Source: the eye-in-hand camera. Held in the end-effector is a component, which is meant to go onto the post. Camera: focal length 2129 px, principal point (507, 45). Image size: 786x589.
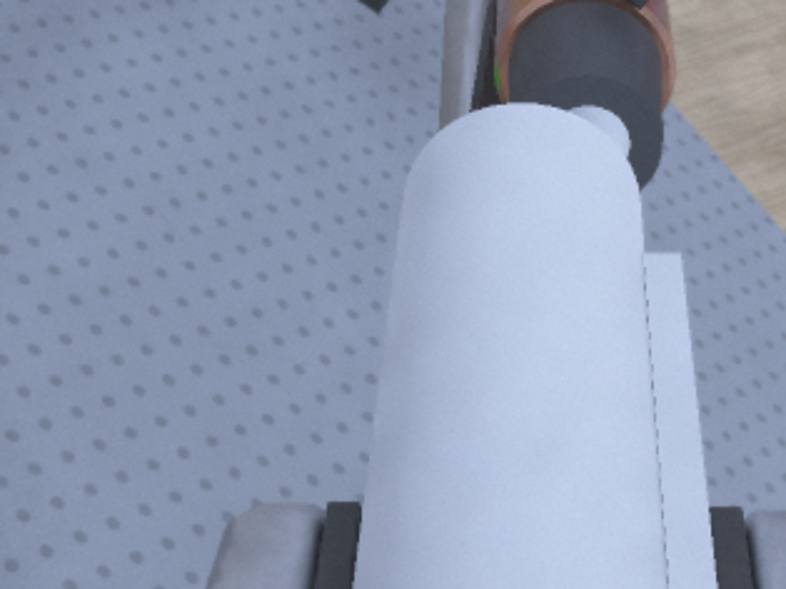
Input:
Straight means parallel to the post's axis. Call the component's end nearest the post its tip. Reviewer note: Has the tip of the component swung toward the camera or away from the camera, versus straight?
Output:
The tip has swung 2° toward the camera.

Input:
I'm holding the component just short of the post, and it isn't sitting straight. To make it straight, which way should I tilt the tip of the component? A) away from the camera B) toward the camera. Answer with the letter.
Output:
A

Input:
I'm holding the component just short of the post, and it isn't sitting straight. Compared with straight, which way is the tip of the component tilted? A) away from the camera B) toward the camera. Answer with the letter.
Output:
B

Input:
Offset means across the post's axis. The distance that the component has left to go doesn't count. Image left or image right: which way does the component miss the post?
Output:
Image left

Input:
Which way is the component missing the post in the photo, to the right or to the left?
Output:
It's missing it to the left.

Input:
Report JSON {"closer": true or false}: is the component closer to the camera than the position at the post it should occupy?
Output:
{"closer": true}

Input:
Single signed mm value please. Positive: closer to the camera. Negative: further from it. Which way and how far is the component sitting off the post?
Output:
6
